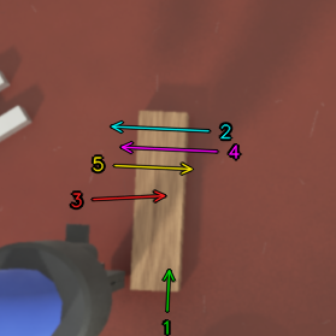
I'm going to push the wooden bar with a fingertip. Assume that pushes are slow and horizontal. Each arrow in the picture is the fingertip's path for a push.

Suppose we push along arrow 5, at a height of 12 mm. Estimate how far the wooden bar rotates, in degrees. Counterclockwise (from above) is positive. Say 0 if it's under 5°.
-37
